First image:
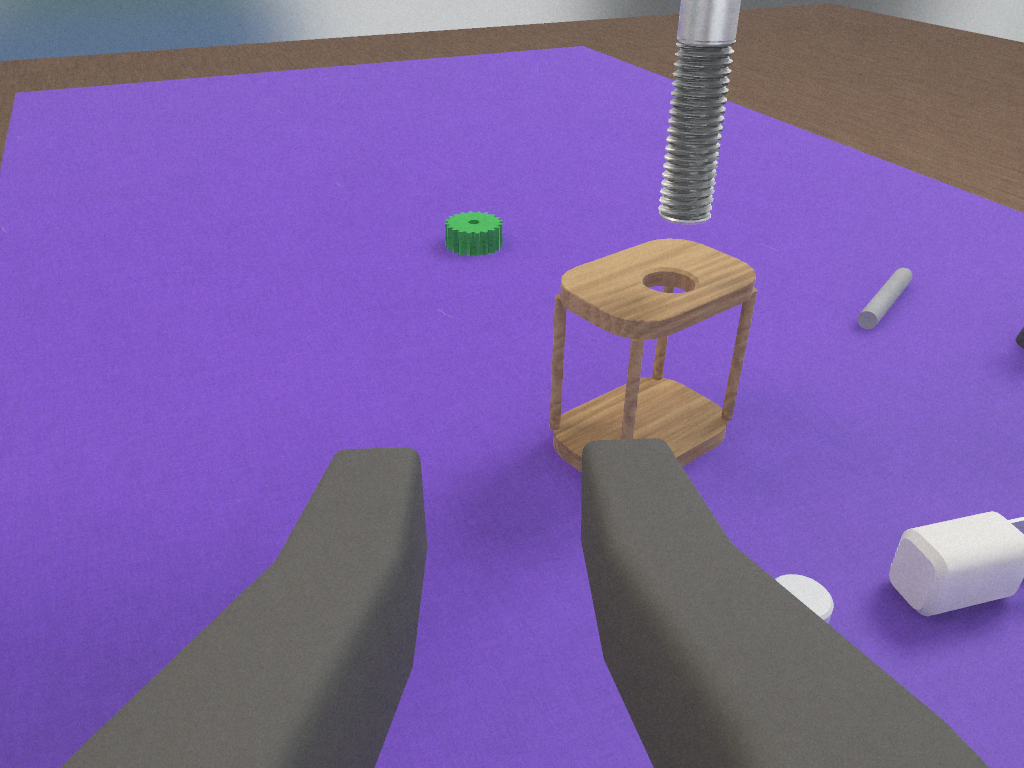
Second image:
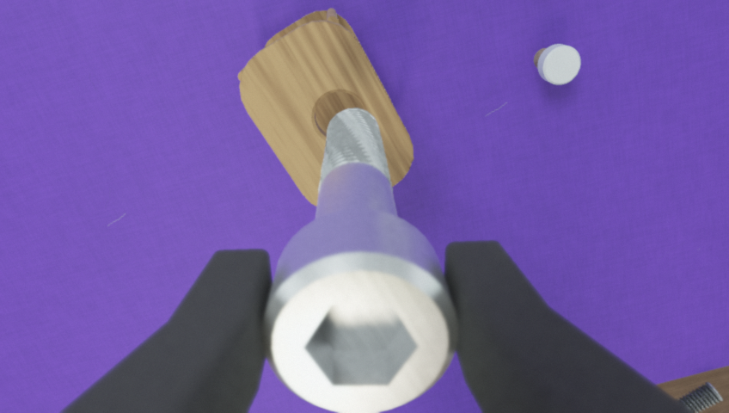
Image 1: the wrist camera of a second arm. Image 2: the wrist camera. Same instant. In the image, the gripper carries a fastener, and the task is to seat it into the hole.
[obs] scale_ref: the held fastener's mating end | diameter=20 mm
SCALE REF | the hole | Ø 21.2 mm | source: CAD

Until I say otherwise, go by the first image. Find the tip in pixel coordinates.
[684, 216]

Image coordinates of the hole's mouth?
[669, 279]

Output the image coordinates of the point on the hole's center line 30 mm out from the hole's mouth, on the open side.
[678, 208]

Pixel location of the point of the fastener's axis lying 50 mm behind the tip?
[701, 77]

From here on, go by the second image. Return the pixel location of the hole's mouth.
[339, 117]

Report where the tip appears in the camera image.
[353, 133]

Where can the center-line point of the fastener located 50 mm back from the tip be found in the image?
[355, 180]

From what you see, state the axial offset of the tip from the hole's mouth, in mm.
29 mm

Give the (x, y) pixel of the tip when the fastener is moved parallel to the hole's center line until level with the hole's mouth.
[350, 115]

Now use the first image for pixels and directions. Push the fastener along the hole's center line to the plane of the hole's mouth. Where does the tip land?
[674, 284]

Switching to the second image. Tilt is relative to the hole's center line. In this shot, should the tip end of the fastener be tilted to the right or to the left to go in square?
It should be tilted to the left.

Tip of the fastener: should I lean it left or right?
Left.

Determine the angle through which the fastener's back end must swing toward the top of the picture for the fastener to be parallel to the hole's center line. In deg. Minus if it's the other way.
0
